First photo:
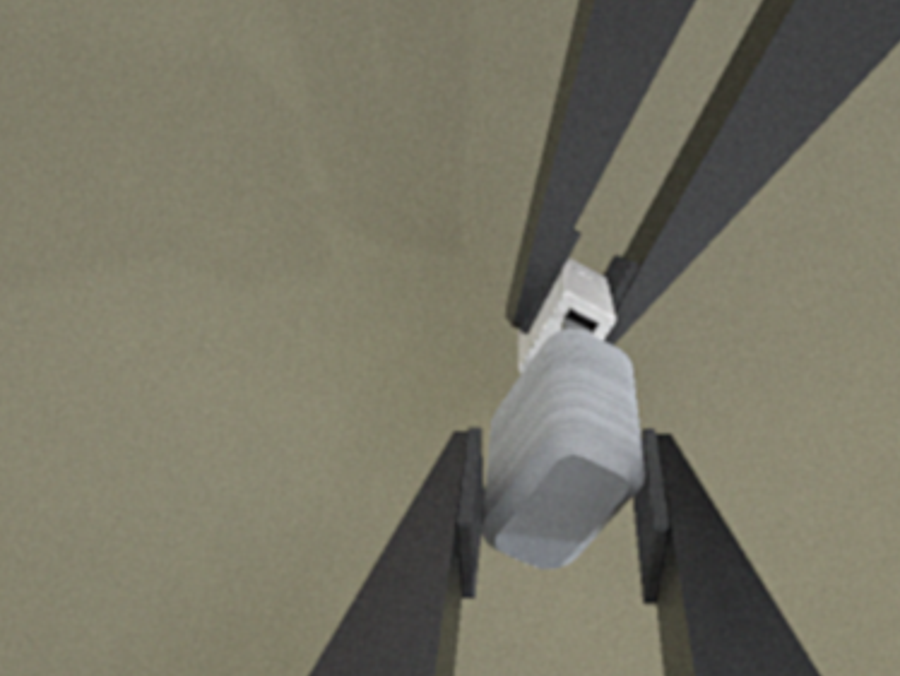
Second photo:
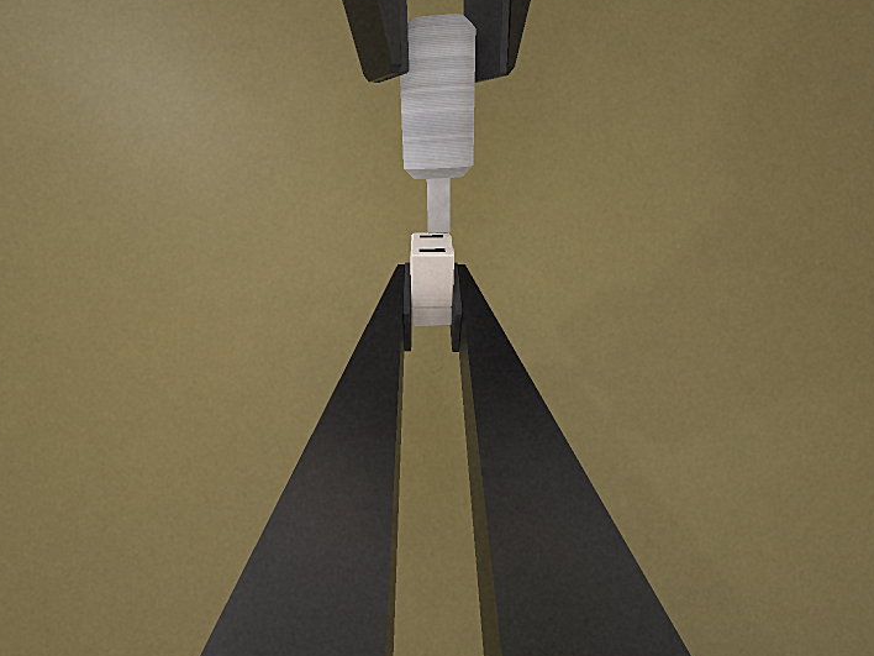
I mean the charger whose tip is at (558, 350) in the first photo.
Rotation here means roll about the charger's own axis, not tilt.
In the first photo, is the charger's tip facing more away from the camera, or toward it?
away
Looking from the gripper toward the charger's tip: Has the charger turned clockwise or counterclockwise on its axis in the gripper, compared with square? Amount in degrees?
30° clockwise
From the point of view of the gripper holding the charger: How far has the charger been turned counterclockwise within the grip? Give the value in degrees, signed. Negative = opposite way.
-30
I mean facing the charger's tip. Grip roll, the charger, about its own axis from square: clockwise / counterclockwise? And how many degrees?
30° counterclockwise
